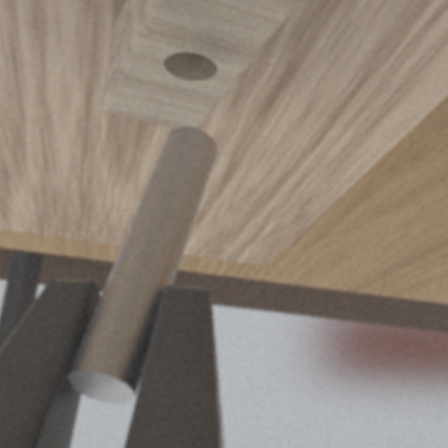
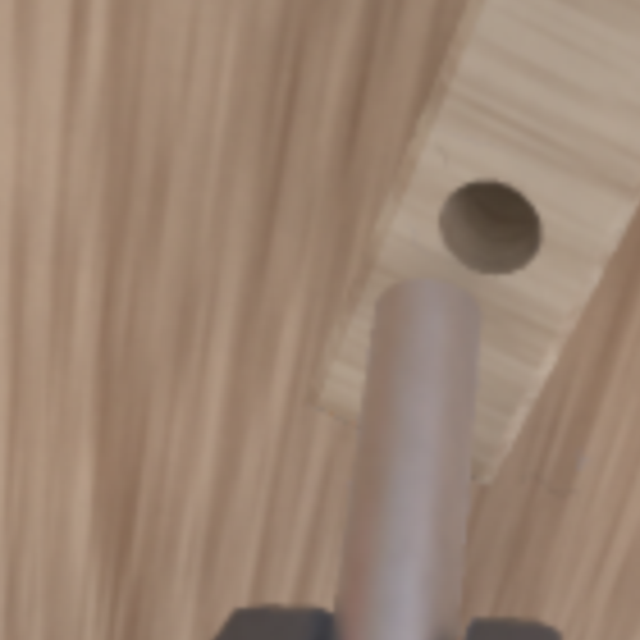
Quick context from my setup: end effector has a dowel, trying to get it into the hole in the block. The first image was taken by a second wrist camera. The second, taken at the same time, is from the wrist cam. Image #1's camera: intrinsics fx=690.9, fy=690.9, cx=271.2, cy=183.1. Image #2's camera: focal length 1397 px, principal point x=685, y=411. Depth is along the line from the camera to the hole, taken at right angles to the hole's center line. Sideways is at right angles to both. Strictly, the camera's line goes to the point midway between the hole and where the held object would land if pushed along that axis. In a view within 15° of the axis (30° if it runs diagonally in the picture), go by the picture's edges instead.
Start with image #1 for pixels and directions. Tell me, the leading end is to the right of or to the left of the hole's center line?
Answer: Right
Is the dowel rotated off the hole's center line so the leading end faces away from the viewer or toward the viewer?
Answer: Away
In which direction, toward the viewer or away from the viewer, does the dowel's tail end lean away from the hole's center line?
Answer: Toward
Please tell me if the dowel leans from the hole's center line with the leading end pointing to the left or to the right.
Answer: Right
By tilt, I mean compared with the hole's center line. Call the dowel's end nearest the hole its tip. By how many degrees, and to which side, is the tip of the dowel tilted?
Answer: 10° to the right
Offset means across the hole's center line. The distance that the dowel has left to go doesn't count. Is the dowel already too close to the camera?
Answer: Yes
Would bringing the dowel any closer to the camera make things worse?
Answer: Yes
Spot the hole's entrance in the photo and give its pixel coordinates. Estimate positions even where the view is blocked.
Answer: x=190, y=67
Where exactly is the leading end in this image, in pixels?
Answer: x=192, y=145
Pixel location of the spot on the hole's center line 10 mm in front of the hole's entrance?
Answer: x=184, y=115
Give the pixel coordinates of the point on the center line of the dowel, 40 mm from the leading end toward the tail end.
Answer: x=115, y=349
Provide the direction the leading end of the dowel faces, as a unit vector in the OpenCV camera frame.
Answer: [0.19, -0.73, 0.66]
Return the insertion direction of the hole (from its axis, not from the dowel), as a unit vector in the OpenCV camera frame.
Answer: [0.07, -0.92, 0.37]
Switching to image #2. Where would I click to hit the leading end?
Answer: x=428, y=315
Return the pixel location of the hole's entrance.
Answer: x=490, y=228
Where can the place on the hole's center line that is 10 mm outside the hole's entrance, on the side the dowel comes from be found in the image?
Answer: x=468, y=276
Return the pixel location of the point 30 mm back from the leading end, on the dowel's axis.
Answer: x=395, y=626
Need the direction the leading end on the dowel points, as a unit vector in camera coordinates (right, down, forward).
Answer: [-0.03, -0.79, 0.61]
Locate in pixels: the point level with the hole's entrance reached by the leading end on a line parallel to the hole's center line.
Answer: x=468, y=233
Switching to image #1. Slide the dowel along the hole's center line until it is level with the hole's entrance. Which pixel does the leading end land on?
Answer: x=202, y=65
